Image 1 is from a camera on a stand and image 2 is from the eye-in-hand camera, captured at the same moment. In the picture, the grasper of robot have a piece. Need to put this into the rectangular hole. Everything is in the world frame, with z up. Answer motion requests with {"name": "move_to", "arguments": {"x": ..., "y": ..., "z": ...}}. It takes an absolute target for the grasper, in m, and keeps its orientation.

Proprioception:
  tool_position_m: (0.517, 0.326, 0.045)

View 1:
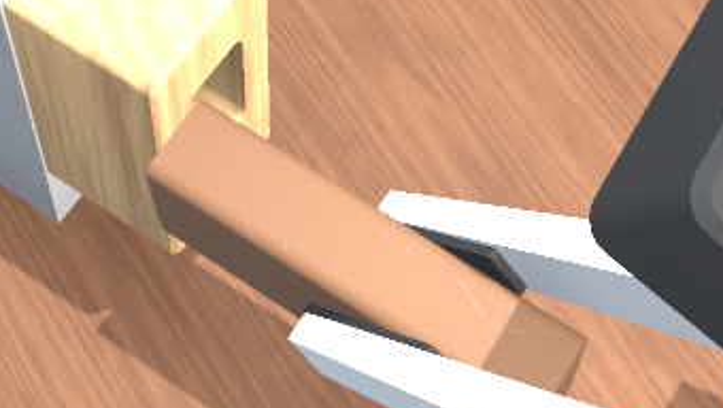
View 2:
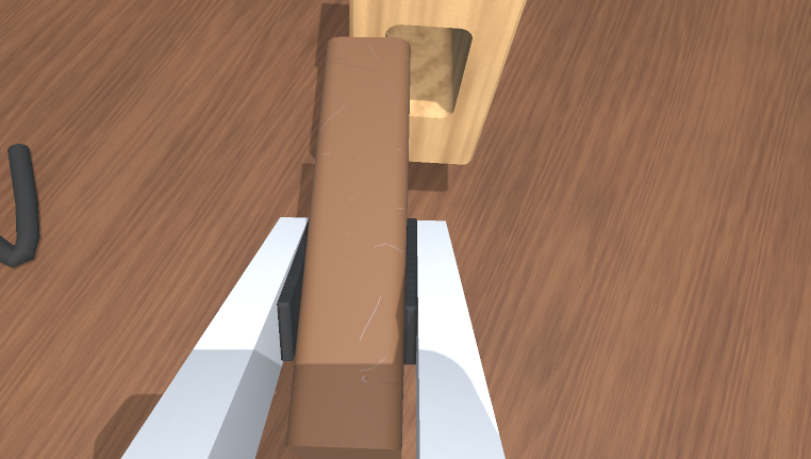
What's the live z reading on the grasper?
0.045 m
